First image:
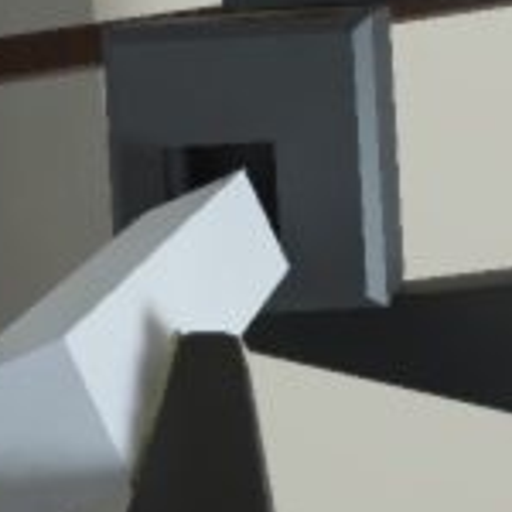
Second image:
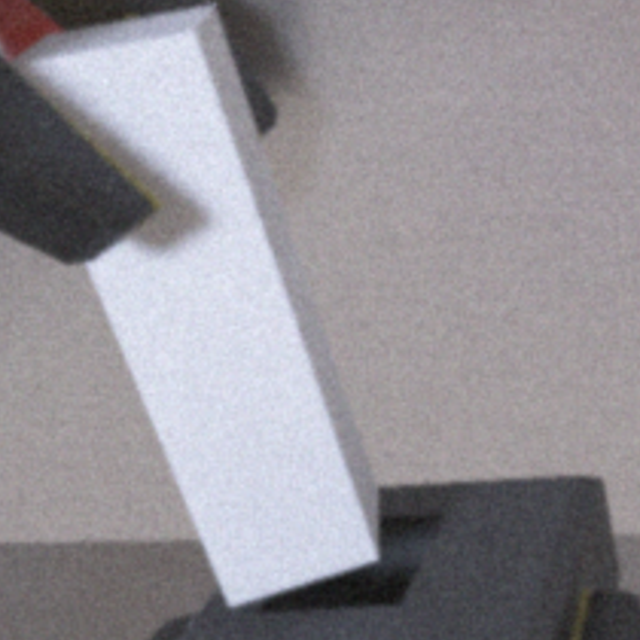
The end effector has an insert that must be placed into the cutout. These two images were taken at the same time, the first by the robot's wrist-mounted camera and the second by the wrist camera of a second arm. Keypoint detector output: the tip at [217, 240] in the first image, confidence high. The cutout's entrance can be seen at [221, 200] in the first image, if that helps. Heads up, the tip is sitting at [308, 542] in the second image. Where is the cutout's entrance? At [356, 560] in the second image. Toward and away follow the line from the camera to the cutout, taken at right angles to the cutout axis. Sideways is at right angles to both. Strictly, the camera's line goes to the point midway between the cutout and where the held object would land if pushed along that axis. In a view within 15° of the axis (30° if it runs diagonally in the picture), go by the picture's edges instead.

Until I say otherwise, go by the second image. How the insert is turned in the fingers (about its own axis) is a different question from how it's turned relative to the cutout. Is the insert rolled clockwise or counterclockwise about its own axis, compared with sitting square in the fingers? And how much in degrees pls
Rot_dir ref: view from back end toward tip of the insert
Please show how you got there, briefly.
Across its tip, its midline runs from [237, 565] to [377, 521]
Square in the fingers, that would run from [244, 549] to [373, 535]
So it's rolled about 21° counterclockwise
So: Counterclockwise, 21°
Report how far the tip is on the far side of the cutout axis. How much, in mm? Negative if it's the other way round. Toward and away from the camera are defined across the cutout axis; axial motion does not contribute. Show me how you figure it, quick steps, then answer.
The second image: tip at [308, 542], cutout at [356, 560]
The first image: tip at [217, 240], cutout at [221, 200]
Let g be the gap along the axis, d the offset away from the second image's camera, and s the offset to the right in the second image
s ≈ -3.7 mm
In the second image it looks 3.3 mm out along the axis: 0.83 g + 0.56 d + 0.01 s = 3.3
In the first image it looks 3.2 mm out along the axis: 0.35 g + 0.93 d - 0.05 s = 3.2
Solving: g = 2.5 mm, d = 2.3 mm
So: 2.3
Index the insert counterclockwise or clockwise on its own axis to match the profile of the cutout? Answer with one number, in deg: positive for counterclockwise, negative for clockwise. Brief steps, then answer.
Across its tip, its midline runs from [237, 565] to [377, 521]
Matched to the cutout, that would run from [244, 549] to [373, 535]
So it's rolled about 21° counterclockwise
So: -21
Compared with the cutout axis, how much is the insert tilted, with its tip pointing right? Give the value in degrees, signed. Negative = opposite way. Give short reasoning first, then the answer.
Tip at [308, 542]
50 mm back along its center line: [130, 66]
If it were straight, that would be at [164, 62]
The difference has a component of 34.9 px left
At about 13.5 px/mm, that's 34.9 / 13.5 = 2.6 mm
Its back end leans asin(2.6 / 50) = 3° that way, so its tip points right
So: 3
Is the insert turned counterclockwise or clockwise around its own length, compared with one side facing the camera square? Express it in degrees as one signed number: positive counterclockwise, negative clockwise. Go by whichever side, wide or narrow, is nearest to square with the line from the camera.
-12
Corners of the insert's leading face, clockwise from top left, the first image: [145, 213], [243, 169], [288, 267], [191, 310]
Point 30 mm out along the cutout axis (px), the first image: [133, 267]
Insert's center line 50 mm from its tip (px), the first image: [40, 427]
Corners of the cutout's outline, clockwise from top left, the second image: [316, 520], [447, 513], [400, 605], [255, 613]
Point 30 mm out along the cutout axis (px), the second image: [281, 297]
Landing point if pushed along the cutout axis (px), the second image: [314, 562]
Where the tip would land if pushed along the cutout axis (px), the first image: [222, 235]
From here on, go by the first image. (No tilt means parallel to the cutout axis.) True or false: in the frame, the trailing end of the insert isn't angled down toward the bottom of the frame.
False
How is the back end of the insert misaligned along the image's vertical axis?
Tilted down
